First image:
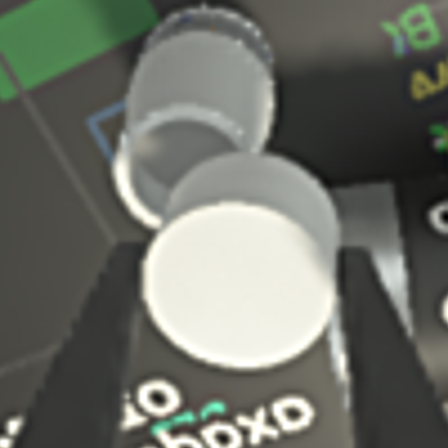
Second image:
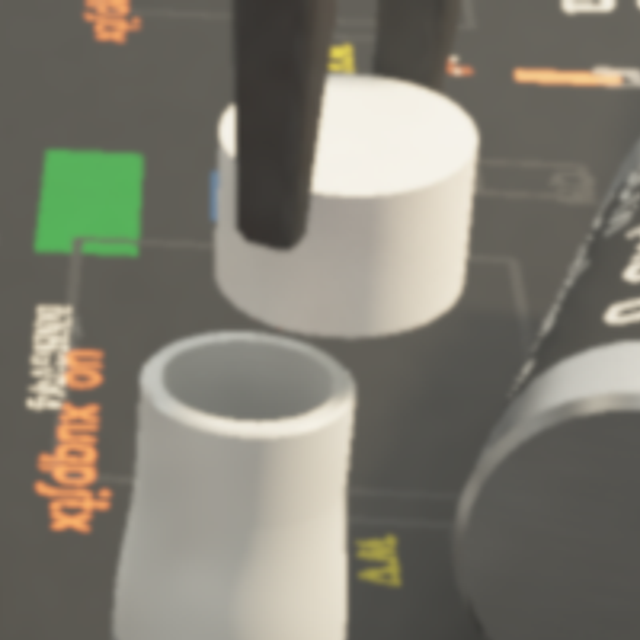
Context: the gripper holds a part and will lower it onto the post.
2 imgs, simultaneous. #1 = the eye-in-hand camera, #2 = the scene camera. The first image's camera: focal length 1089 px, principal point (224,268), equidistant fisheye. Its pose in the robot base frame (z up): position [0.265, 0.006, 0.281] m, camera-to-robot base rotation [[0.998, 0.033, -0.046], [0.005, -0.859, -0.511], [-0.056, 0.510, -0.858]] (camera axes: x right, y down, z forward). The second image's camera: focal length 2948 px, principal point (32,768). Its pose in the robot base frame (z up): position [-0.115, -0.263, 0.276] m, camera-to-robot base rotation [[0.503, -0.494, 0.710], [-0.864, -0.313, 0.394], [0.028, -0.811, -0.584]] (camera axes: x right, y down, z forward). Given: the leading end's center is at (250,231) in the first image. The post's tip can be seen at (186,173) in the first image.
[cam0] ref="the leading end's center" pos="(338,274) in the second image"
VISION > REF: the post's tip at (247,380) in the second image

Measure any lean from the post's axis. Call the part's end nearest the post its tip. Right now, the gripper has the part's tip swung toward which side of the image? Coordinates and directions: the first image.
Right
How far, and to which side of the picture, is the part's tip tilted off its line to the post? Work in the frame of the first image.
4° to the right
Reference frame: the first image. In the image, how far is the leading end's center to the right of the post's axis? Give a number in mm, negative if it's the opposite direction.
15.5
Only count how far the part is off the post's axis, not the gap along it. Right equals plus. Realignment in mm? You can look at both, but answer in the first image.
-15.5 mm
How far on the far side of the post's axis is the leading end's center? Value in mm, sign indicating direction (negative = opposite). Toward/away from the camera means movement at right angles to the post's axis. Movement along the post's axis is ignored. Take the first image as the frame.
5.0
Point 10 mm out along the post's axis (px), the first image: (182,194)
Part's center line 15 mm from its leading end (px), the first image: (242,267)
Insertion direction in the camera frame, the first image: [0.06, -0.51, 0.86]
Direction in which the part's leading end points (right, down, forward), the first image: [0.13, -0.51, 0.85]
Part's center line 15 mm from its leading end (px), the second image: (344,185)
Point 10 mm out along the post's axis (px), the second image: (252,320)
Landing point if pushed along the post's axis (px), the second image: (330,353)
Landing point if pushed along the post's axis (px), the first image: (252,202)
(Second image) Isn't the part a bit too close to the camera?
No
